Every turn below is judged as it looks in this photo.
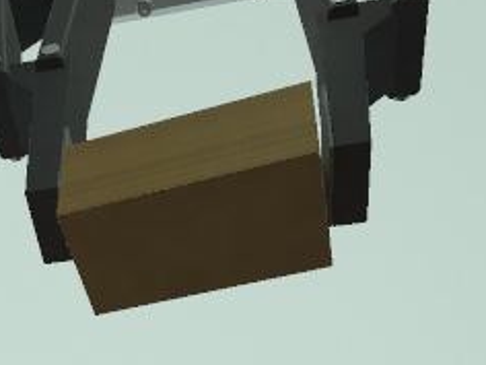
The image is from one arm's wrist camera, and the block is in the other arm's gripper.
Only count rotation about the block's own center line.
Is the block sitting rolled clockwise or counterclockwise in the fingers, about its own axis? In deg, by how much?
7° counterclockwise
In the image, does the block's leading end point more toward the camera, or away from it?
toward
